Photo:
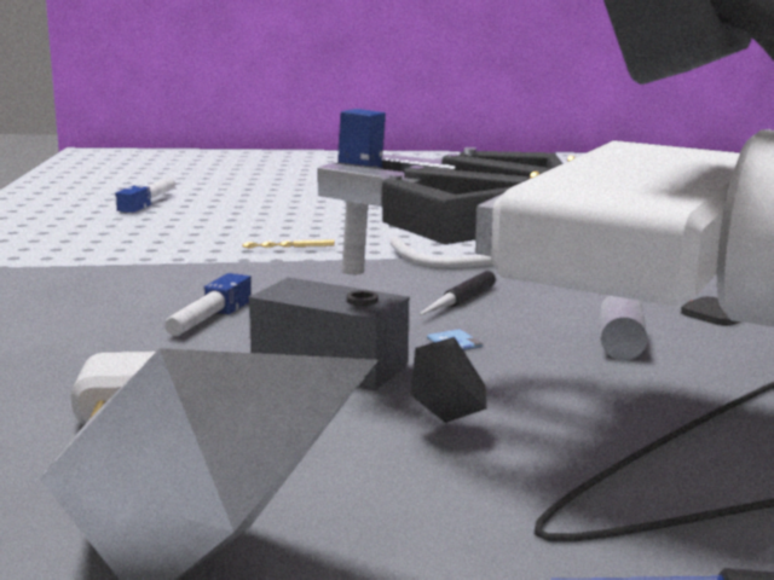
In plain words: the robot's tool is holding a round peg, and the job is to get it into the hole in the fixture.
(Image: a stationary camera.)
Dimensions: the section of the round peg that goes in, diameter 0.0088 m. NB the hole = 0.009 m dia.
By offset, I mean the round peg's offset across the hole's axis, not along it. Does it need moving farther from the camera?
Yes.
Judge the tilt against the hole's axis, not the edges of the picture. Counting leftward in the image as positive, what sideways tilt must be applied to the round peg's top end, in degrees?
3.6°
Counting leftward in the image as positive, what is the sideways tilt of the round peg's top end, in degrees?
-3.6°
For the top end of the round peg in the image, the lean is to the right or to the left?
right
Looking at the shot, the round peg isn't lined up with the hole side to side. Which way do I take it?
Right
